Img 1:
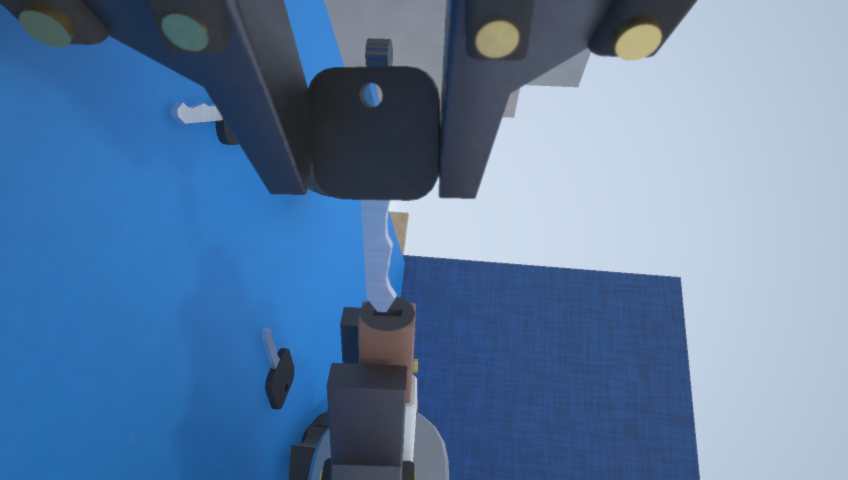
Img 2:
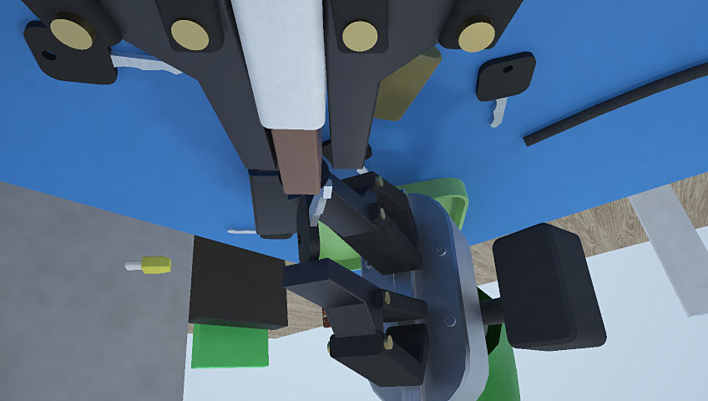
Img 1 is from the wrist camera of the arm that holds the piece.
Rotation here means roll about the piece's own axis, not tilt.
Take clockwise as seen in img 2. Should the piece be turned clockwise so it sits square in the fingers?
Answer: Yes

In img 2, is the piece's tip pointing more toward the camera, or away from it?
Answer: Toward

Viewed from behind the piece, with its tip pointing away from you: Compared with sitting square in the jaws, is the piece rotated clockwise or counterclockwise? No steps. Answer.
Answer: Clockwise

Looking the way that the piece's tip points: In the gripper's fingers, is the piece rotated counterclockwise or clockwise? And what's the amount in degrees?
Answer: 7.1 degrees clockwise

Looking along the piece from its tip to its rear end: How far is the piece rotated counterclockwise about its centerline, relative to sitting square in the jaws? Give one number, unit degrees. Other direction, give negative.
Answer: 7.1
